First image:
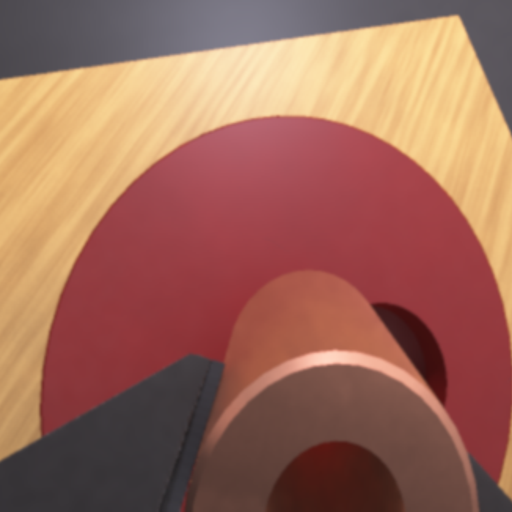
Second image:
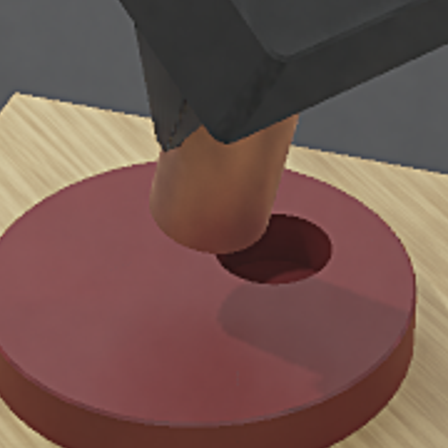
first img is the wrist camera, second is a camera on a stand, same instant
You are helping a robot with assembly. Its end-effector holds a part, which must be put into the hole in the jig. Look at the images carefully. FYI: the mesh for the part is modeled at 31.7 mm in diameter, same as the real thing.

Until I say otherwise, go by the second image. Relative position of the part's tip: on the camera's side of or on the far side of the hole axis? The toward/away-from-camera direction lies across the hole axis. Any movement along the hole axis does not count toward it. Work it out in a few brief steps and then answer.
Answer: The second image: tip at (209, 207), hole at (273, 248)
The first image: tip at (306, 355), hole at (385, 375)
Let g be the gap along the axis, d the offset away from the second image's camera, and s the offset to the right in the second image
s ≈ -17.0 mm
In the second image it looks 10.5 mm out along the axis: 0.8 g + 0.6 d + 0.01 s = 10.5
In the first image it looks 0.1 mm across the axis (down is positive): -0.72 d + 0.7 s = 0.1
Solving: g = 25.8 mm, d = -16.7 mm
Answer: Camera's side
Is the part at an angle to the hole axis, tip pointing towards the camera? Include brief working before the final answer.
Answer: If it were straight, the part would be seen about 54° from end-on
It's seen about 43° from end-on
Its tail end leans 54 - 43 = 11° towards the camera, so its tip points away from the camera
Answer: No
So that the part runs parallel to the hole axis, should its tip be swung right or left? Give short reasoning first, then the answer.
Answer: Tip at (209, 207)
20 mm back along its center line: (222, 155)
If it were straight, that would be at (208, 144)
The difference has a component of 14.3 px right
At about 3.92 px/mm, that's 14.3 / 3.92 = 3.6 mm
Its tail end leans asin(3.6 / 20) = 10° that way, so its tip points left
Answer: Right
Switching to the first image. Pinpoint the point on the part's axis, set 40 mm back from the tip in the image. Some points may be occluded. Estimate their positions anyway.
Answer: (324, 463)
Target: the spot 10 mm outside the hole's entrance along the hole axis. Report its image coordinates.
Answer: (397, 378)
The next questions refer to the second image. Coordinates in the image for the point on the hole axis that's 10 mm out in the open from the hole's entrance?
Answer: (273, 218)
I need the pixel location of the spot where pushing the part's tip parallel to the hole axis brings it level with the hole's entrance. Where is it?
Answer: (210, 286)
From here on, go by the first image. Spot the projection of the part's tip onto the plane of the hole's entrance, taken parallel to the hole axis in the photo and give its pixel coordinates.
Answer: (293, 351)
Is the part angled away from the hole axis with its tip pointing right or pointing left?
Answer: Right
